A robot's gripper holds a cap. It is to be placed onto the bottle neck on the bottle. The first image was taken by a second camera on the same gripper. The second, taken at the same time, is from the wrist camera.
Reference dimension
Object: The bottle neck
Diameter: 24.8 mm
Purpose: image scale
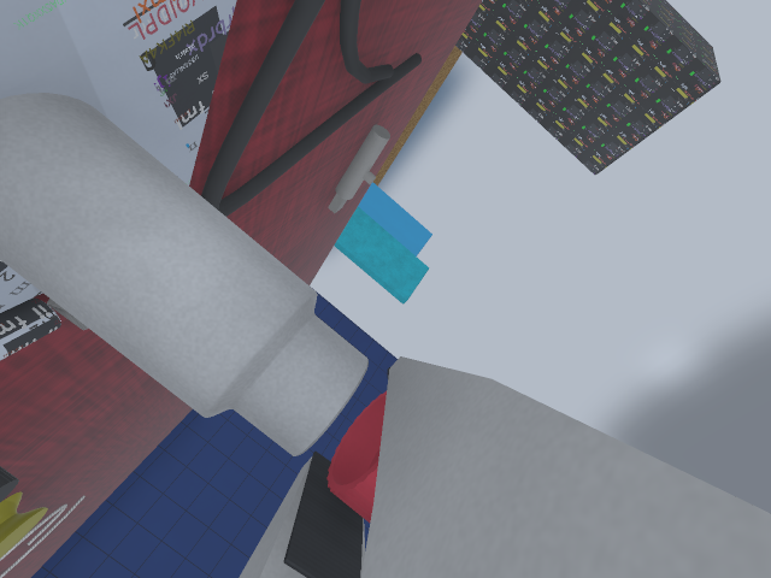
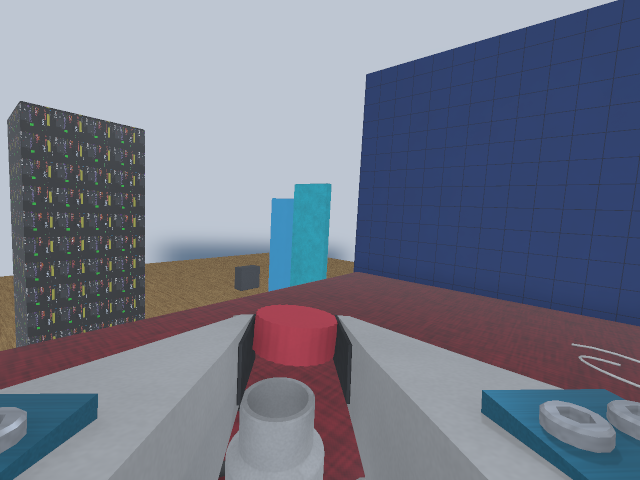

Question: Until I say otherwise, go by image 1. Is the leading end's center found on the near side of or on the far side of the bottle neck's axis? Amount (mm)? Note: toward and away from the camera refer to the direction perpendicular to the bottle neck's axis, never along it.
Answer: far side, 9.7 mm

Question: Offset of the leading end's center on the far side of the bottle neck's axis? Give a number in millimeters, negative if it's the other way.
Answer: 9.7

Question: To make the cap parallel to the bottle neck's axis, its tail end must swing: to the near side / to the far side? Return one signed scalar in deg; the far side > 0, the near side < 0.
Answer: -6

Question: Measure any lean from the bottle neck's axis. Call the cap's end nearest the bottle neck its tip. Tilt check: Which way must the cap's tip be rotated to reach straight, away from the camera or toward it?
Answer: The tip must be rotated 6° away from the camera.

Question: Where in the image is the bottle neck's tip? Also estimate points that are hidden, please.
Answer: [333, 405]

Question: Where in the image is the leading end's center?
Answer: [368, 434]

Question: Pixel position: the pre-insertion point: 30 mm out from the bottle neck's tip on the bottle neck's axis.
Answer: [436, 488]

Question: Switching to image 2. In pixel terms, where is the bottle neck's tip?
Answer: [278, 397]

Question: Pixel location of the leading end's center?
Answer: [293, 348]

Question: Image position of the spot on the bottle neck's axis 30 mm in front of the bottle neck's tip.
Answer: [282, 309]

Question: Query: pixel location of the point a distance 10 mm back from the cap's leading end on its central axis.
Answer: [297, 320]

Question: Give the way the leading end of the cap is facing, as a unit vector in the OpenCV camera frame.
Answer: [-0.12, 0.99, 0.01]

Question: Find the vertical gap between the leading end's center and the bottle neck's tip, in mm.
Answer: 13.0 mm

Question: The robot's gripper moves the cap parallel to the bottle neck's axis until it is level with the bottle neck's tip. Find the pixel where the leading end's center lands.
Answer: [292, 382]

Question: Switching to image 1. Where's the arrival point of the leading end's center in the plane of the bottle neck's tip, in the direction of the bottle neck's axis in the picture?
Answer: [327, 401]
